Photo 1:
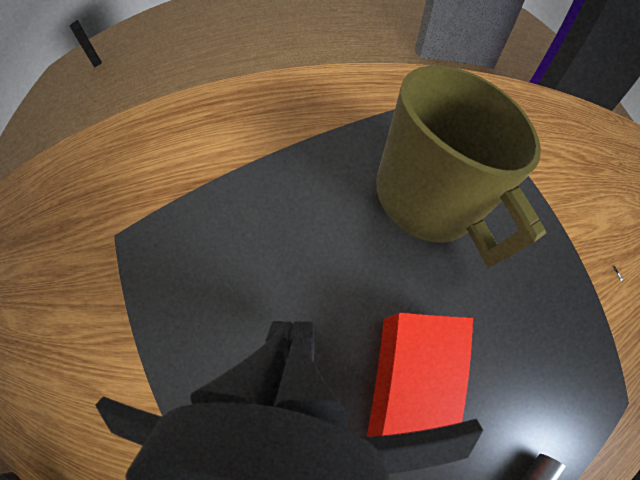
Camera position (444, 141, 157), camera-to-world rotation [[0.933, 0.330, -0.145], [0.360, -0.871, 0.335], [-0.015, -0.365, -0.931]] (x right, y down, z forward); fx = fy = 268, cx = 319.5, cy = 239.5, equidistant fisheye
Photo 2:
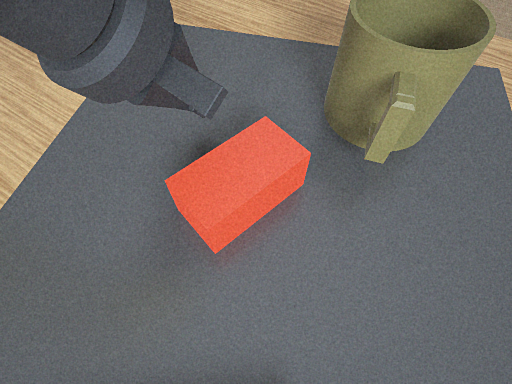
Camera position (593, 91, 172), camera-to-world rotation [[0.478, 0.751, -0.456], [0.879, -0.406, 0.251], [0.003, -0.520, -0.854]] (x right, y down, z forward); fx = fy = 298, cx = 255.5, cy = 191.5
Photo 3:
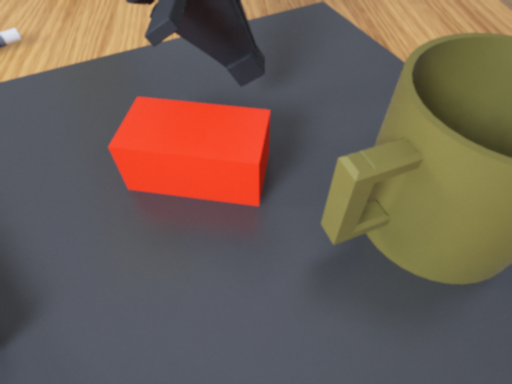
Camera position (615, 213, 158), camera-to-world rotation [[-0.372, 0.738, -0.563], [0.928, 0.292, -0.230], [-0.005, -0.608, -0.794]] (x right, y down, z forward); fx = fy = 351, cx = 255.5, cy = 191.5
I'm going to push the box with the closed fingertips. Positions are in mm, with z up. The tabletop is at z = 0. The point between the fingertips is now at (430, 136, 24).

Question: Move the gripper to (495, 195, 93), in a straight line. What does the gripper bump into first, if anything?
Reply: Nothing

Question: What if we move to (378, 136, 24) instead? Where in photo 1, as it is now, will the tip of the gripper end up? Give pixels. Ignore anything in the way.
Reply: (204, 297)

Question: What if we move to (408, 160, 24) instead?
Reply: (272, 278)
